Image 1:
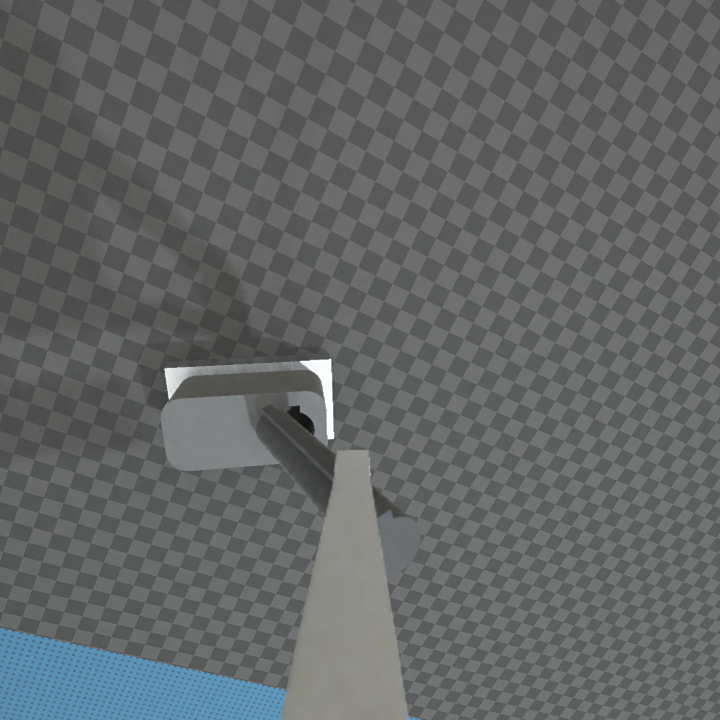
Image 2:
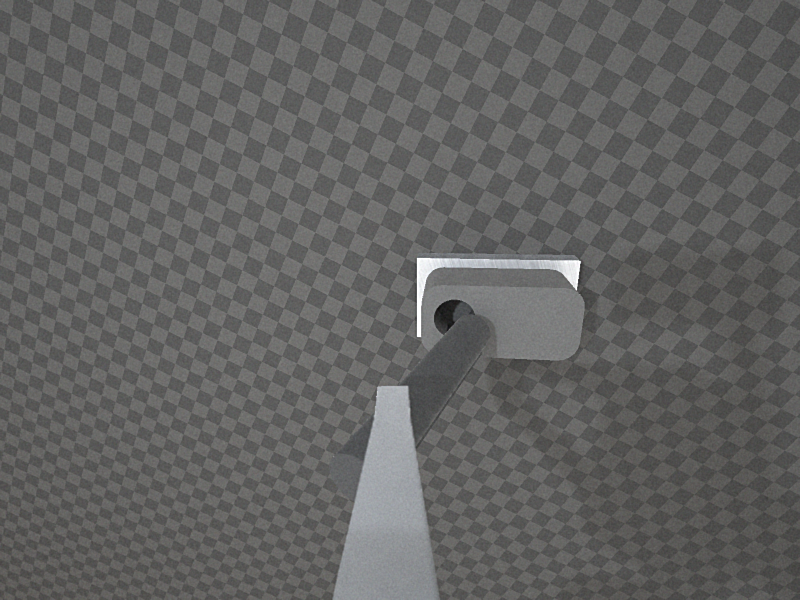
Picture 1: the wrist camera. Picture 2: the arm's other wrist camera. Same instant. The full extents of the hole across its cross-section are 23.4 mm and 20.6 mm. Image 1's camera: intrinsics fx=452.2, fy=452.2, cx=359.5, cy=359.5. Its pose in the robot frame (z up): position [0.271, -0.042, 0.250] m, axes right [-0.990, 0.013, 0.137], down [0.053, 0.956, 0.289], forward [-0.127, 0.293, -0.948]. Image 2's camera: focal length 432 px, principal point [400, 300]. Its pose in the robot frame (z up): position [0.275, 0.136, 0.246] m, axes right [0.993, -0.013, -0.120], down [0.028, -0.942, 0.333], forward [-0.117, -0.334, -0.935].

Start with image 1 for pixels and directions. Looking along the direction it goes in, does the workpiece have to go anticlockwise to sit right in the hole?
No
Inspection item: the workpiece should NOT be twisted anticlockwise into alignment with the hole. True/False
True
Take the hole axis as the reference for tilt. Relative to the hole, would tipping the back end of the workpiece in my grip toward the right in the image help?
No
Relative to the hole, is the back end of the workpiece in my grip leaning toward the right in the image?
Yes
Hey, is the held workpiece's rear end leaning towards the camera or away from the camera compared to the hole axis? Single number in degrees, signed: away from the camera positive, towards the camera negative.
-6
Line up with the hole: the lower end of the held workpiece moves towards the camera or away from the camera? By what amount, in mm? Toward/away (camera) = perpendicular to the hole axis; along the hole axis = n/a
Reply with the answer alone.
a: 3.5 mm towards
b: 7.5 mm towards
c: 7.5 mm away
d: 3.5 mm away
d
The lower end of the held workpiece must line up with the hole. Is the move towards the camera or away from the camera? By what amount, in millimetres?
Away, 3.5 mm
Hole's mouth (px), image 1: [293, 430]
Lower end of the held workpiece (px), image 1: [274, 427]
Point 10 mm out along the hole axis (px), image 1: [293, 440]
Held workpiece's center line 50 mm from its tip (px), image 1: [317, 470]
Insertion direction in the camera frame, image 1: [-0.14, -0.29, 0.95]
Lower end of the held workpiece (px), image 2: [472, 331]
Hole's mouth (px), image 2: [454, 319]
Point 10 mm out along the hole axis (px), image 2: [454, 326]
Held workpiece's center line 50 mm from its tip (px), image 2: [430, 384]
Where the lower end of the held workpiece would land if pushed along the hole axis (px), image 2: [472, 327]
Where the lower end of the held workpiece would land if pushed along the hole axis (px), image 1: [275, 423]
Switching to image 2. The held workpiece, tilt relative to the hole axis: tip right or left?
Right
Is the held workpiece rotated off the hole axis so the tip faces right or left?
Right
